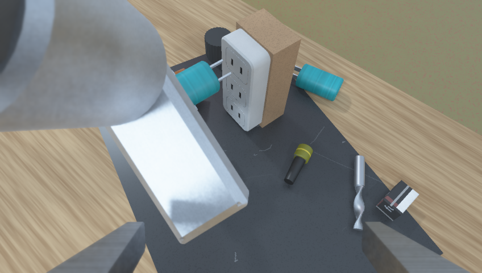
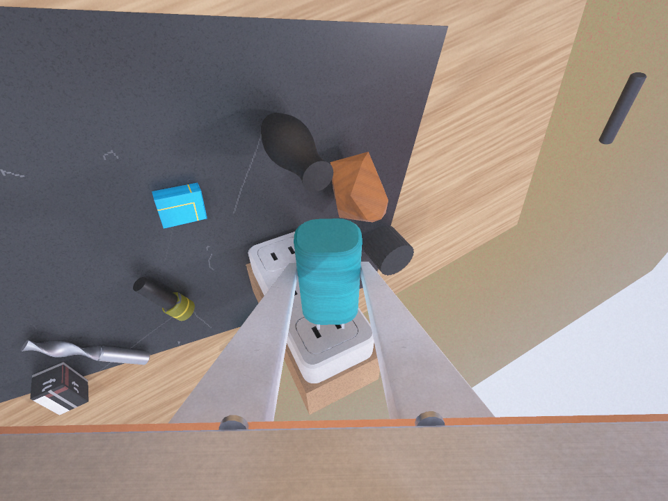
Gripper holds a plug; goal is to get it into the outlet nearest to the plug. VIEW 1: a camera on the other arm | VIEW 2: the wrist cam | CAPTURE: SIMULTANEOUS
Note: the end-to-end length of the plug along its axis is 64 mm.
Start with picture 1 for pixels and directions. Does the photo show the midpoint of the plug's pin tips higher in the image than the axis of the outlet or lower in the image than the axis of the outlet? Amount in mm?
higher, 3 mm
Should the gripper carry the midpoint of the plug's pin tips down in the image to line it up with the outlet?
yes
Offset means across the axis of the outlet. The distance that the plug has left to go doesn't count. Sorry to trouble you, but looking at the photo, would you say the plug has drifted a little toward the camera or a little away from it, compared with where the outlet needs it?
toward
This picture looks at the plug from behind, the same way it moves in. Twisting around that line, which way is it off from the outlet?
Clockwise.
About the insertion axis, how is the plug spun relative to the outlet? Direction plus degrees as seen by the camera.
CW 26°
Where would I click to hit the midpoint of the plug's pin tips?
[226, 67]
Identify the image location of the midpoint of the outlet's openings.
[236, 66]
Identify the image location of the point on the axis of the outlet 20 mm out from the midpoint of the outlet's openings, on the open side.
[217, 76]
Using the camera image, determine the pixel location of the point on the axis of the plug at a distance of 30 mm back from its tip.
[196, 84]
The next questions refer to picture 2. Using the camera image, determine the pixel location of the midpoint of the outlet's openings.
[326, 327]
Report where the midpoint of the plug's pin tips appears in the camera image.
[330, 324]
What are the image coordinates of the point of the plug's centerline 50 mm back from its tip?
[328, 258]
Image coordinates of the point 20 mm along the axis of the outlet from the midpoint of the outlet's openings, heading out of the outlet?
[325, 306]
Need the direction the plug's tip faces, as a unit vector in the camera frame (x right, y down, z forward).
[0.02, 0.71, 0.71]
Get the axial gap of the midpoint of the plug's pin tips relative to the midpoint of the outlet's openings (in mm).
11 mm
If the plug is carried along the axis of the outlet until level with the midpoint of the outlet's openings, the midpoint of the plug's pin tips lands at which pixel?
[330, 335]
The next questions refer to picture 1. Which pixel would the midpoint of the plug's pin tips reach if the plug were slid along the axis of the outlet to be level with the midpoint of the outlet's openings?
[236, 61]
